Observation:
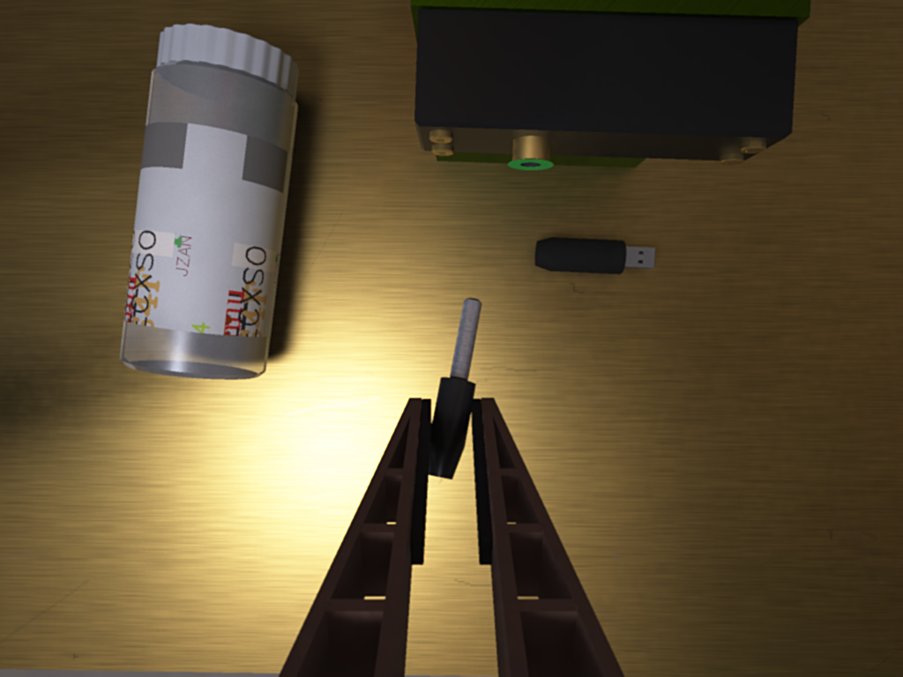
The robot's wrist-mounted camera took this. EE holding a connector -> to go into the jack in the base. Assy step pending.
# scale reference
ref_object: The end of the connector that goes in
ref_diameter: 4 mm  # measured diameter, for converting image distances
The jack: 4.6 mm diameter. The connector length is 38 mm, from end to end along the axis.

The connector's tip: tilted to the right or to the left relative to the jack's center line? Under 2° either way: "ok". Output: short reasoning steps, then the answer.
Tip at [473, 299]
30 mm back along its center line: [447, 437]
If it were straight, that would be at [468, 437]
The difference has a component of 18.2 px to the left
At about 4.71 px/mm, that's 18.2 / 4.71 = 3.9 mm
Its back end leans asin(3.9 / 30) = 7° that way, so its tip points to the right
So: Right
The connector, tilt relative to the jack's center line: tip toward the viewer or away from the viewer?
Away
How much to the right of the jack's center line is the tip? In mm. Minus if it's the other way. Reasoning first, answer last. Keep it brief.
Tip at [473, 299], jack at [530, 164]
Gap along the axis ≈ 30.8 mm
Pushed straight in, it lands at [479, 155]
Its miss has a component of 51.9 px to the left
Scale that way ≈ 4.58 px/mm
Offset = 51.9 / 4.58 = 11.3 mm
So: -11.3
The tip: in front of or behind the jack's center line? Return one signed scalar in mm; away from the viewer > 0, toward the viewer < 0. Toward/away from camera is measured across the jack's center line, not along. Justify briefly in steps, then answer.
Tip at [473, 299], jack at [530, 164]
Gap along the axis ≈ 30.8 mm
Pushed straight in, it lands at [479, 155]
Its miss has a component of 7.9 px toward the viewer
Scale that way ≈ 1.14 px/mm
Offset = 7.9 / 1.14 = 6.9 mm
So: -6.9
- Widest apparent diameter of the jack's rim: 21 px
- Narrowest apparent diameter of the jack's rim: 5 px
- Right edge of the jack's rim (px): [541, 164]
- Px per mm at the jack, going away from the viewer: 1.1
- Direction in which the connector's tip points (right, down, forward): [0.18, -0.96, 0.20]
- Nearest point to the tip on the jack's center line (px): [524, 302]
